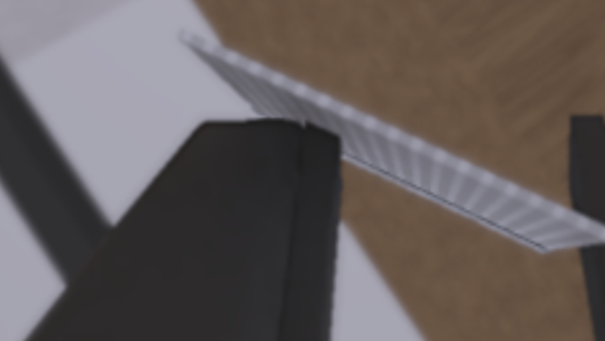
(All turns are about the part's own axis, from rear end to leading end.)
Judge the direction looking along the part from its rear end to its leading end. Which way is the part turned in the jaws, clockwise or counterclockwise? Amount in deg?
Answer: clockwise, 25.2°
